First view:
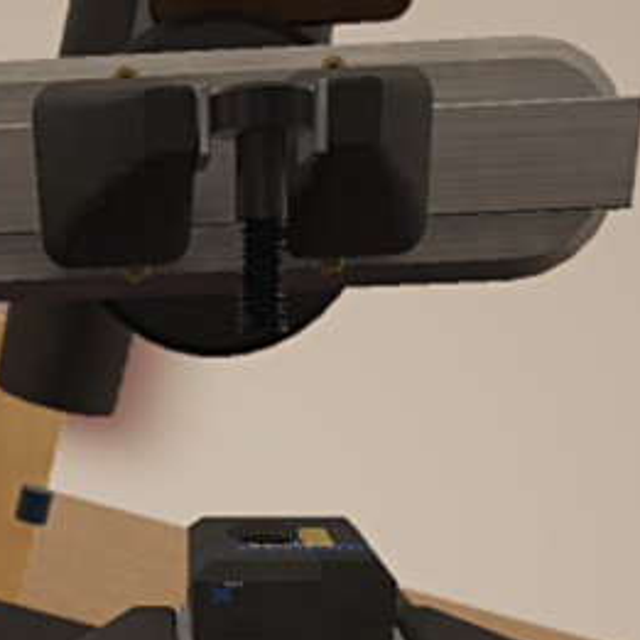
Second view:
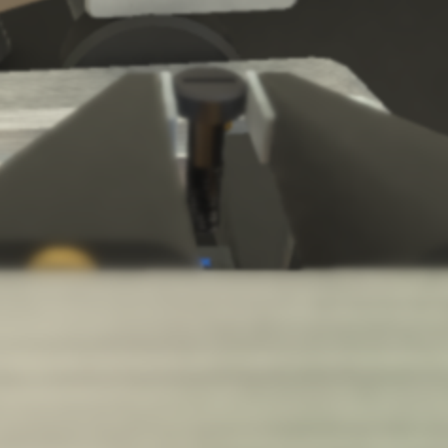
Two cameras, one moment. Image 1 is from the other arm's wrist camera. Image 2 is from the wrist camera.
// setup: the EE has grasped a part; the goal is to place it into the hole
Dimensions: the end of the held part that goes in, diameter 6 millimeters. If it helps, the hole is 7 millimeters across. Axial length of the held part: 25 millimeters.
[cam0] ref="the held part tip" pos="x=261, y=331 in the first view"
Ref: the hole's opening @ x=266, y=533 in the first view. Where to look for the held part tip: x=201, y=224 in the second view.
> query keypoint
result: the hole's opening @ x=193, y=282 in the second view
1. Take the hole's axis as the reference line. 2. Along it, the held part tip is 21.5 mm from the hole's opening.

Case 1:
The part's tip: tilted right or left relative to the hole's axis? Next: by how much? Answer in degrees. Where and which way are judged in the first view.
2 degrees right

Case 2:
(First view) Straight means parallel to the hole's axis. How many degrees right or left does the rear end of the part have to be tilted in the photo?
2° right.

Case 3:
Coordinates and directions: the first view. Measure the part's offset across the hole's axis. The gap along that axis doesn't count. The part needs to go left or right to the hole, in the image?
Right

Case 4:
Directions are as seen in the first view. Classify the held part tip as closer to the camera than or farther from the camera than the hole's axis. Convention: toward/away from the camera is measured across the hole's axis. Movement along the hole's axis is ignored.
farther

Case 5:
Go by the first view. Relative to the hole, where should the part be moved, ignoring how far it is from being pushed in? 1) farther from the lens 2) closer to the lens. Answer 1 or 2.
2
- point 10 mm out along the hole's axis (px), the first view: x=269, y=445
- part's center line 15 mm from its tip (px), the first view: x=261, y=193
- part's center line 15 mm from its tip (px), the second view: x=205, y=142
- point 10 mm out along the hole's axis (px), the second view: x=193, y=239
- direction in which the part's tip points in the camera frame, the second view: [0.01, 0.92, 0.40]
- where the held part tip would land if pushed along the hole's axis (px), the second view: x=201, y=327
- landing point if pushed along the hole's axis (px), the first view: x=255, y=508
